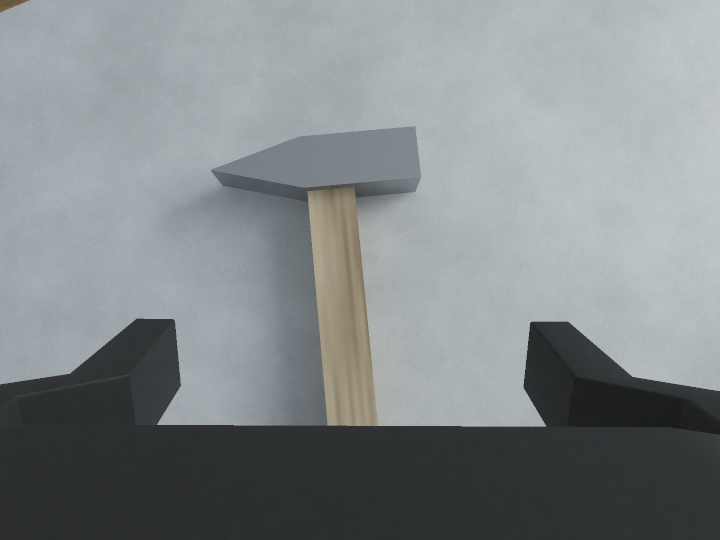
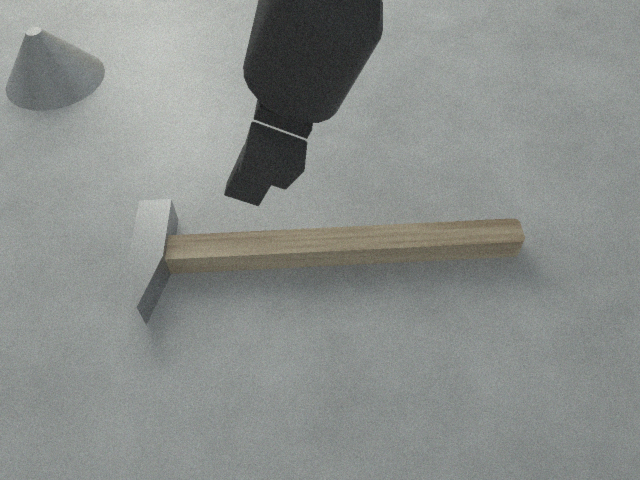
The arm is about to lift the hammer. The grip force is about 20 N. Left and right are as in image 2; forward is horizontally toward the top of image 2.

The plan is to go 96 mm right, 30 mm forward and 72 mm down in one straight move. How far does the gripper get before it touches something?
All the way
